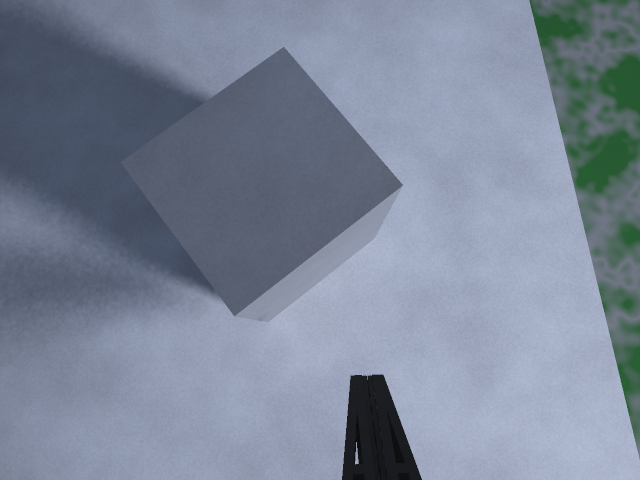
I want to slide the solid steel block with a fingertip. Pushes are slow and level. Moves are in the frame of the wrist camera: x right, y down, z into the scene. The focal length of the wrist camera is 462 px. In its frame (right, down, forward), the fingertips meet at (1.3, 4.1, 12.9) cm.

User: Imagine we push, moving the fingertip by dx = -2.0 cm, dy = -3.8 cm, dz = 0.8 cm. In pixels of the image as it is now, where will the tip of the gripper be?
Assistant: (296, 250)

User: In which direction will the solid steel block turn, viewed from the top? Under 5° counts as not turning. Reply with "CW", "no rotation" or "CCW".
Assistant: no rotation

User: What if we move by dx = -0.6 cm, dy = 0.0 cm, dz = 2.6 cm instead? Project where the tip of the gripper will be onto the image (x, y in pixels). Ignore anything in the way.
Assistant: (342, 363)

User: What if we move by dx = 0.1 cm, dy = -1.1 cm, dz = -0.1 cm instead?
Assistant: (371, 350)
